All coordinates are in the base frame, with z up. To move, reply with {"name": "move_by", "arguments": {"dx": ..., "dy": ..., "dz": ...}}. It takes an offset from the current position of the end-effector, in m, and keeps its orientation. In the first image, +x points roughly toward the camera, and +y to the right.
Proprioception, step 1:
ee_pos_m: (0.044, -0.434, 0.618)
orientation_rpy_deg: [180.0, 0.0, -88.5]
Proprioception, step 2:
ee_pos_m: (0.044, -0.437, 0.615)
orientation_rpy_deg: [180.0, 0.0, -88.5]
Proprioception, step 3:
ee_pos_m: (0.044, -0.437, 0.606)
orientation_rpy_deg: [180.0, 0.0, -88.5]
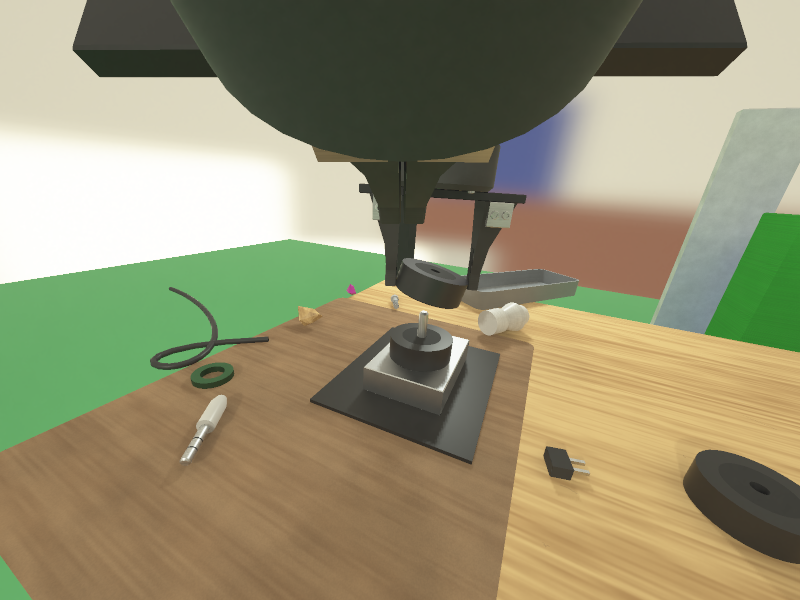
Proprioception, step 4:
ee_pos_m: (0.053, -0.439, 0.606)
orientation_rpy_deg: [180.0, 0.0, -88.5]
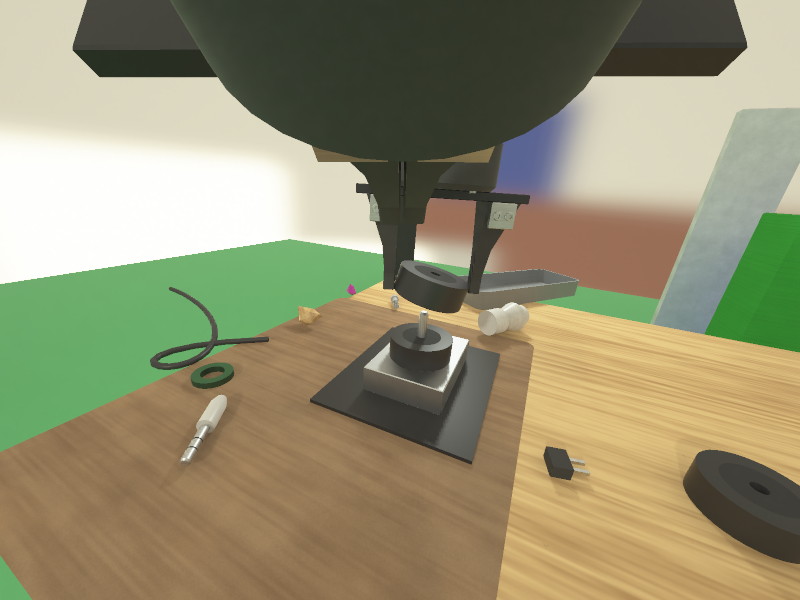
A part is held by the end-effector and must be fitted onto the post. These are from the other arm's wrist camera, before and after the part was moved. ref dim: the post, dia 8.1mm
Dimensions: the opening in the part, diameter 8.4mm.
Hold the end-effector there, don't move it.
{"name": "move_by", "arguments": {"dx": 0.000, "dy": 0.000, "dz": 0.000}}
